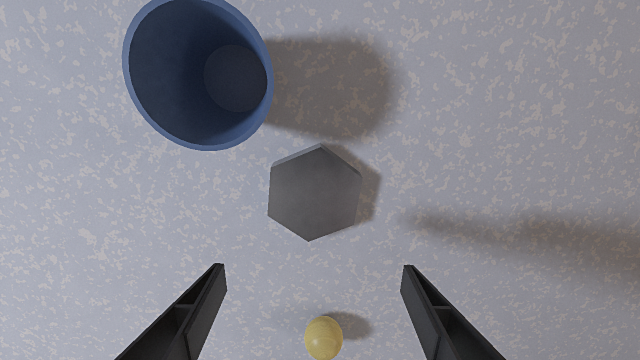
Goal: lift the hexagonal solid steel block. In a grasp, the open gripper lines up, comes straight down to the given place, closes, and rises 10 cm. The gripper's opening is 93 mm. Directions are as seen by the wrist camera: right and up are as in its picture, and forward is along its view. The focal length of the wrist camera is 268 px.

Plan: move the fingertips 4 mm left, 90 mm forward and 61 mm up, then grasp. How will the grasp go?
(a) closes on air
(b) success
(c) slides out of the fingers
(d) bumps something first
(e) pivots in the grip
b

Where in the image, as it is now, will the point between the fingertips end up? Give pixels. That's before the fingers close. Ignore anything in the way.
(312, 169)

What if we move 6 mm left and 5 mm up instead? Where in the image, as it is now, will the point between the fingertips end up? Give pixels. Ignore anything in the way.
(303, 268)

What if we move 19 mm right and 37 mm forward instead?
(343, 257)

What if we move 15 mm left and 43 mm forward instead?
(293, 254)

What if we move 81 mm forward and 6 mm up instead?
(316, 234)

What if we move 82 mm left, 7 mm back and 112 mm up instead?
(152, 60)

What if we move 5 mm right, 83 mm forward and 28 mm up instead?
(322, 208)

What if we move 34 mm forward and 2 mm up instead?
(315, 255)
